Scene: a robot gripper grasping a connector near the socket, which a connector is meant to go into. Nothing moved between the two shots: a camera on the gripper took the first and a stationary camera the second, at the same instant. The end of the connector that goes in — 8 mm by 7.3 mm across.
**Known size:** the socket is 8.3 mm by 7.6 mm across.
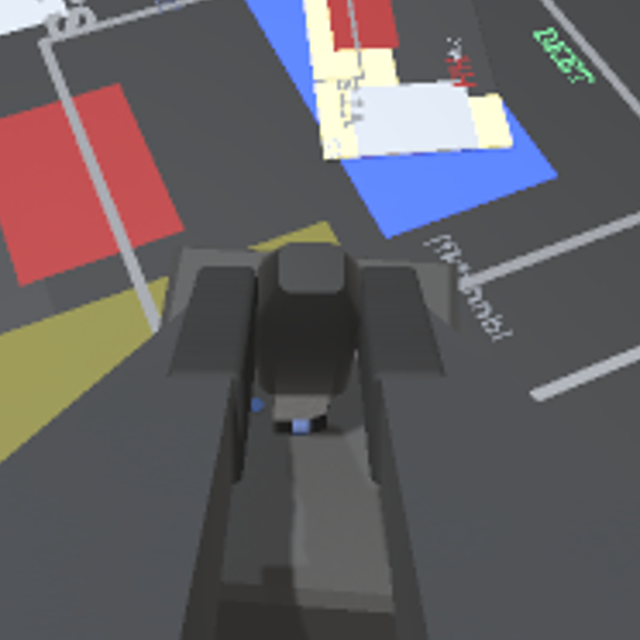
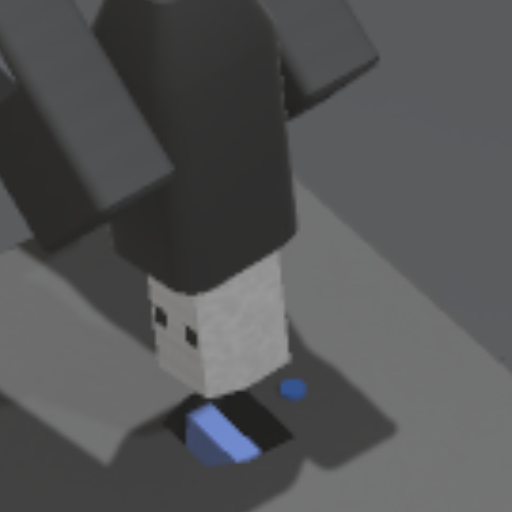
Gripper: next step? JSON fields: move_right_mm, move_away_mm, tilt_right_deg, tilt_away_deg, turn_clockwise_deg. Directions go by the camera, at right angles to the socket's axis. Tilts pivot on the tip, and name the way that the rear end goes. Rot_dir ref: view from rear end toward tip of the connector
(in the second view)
{"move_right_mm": 0.5, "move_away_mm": -0.7, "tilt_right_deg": 7, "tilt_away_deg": -4, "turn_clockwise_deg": 4}
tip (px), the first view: (300, 393)
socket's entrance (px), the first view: (301, 409)
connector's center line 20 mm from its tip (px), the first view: (305, 333)
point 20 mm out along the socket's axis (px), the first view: (300, 335)
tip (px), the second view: (219, 362)
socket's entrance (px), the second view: (223, 425)
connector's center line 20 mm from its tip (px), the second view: (195, 157)
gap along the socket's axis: 6.0 mm
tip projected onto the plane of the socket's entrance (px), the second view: (217, 419)
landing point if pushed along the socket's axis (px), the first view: (300, 414)
